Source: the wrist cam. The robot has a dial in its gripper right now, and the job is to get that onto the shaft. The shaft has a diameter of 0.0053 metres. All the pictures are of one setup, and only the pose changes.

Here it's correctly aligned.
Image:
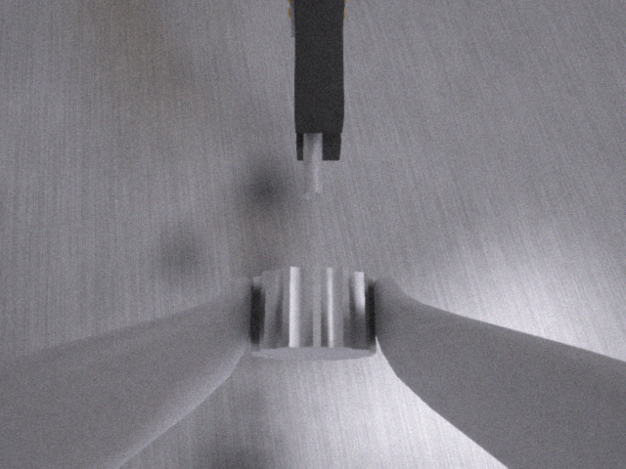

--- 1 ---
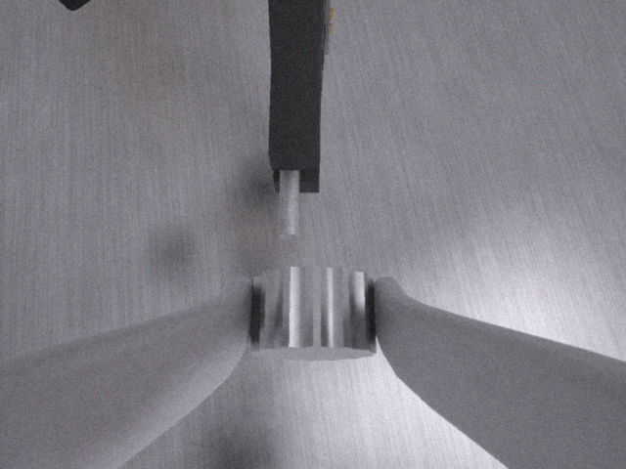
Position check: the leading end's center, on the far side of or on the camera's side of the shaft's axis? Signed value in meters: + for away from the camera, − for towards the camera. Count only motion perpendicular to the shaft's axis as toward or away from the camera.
-0.001

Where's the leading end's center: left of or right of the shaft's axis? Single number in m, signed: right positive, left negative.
0.007

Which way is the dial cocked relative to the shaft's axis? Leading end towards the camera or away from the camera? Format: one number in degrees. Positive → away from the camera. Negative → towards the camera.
2.0
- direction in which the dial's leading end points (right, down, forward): [0.00, -0.94, 0.34]

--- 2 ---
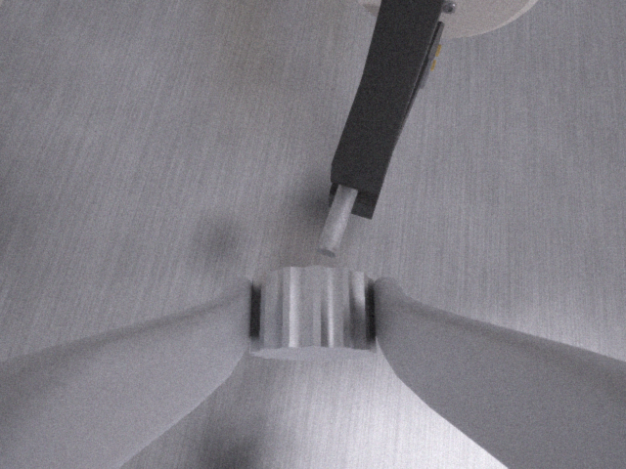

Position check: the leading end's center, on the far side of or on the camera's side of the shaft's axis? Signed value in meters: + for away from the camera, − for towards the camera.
0.004

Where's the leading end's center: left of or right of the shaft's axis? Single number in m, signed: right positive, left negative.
-0.001
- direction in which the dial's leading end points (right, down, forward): [0.00, -0.94, 0.34]
